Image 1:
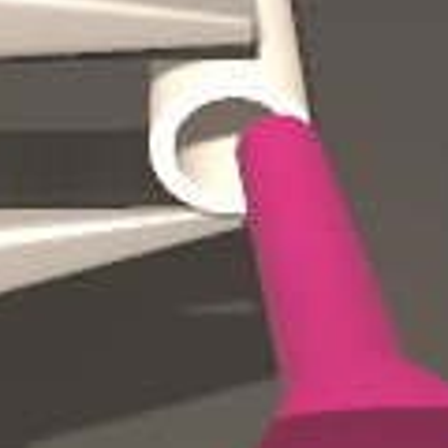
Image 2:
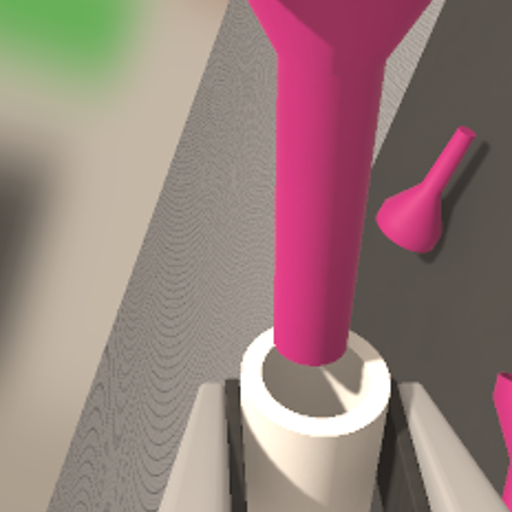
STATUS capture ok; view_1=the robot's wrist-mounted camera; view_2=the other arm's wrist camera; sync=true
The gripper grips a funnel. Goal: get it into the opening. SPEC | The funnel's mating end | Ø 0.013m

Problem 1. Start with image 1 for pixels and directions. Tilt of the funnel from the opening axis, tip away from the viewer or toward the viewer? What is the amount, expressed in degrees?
toward, 1°
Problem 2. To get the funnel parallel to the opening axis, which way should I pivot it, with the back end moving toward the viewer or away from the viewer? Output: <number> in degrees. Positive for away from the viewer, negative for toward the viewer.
-1
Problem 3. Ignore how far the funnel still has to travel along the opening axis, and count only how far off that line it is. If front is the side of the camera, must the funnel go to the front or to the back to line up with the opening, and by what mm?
To the front, 0.6 mm.
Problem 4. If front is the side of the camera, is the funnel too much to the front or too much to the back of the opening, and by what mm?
Too much to the back, 0.6 mm.
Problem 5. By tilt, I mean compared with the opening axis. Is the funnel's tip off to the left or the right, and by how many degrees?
The left, 5°
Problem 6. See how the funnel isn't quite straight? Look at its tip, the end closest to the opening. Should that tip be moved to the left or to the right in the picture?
Right
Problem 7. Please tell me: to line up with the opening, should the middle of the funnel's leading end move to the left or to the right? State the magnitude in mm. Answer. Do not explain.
left, 5.5 mm
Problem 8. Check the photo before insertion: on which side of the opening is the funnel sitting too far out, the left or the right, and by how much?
The right, 5.5 mm
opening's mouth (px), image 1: [232, 147]
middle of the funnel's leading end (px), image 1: [277, 149]
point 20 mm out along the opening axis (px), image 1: [240, 247]
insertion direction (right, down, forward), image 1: [-0.06, -0.52, 0.85]
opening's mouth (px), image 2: [315, 374]
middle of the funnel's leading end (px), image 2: [310, 340]
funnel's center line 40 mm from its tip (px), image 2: [329, 80]
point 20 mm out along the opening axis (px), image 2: [326, 261]
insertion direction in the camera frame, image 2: [0.00, 0.86, 0.52]
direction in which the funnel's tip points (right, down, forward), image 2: [0.00, 0.90, 0.43]
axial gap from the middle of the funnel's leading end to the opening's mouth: 0.6 mm
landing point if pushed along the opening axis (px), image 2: [309, 343]
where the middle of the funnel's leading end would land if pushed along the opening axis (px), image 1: [276, 146]
